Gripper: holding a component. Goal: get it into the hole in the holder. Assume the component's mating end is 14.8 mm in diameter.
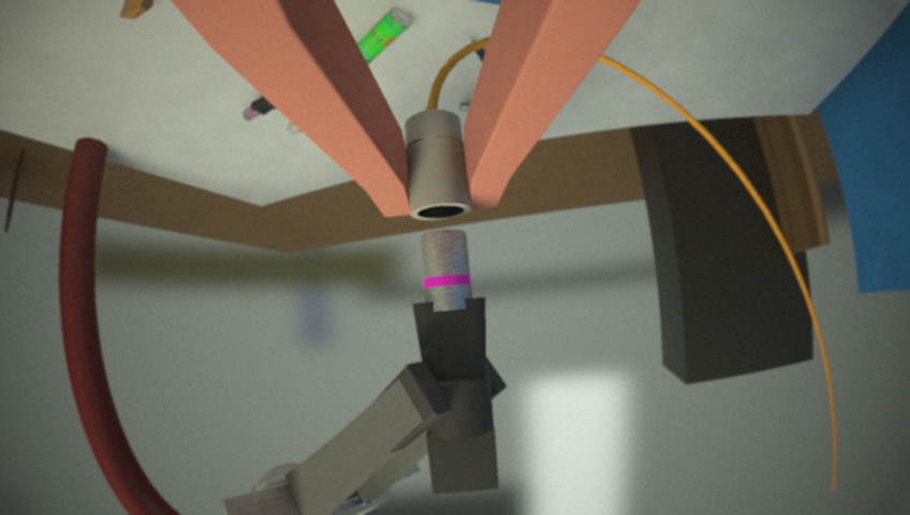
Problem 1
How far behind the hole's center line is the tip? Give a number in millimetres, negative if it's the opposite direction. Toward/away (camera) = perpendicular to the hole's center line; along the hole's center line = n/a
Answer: 0.0
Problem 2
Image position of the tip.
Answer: [442, 234]
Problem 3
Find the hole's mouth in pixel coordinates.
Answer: [440, 212]
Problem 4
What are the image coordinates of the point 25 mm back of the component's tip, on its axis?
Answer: [450, 313]
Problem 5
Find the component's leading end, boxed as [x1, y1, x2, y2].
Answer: [420, 229, 464, 238]
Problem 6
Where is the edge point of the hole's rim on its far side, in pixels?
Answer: [441, 218]
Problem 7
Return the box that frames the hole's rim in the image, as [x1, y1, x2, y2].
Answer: [417, 205, 464, 218]
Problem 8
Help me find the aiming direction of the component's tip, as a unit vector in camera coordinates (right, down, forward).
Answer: [-0.09, -0.99, 0.13]
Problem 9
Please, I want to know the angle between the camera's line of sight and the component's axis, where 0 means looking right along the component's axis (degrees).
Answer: 79
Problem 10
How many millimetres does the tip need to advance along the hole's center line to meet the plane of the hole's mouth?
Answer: 7.4 mm
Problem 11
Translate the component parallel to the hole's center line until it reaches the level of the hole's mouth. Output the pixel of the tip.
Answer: [440, 212]
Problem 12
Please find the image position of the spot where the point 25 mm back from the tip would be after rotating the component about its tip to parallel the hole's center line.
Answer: [450, 313]
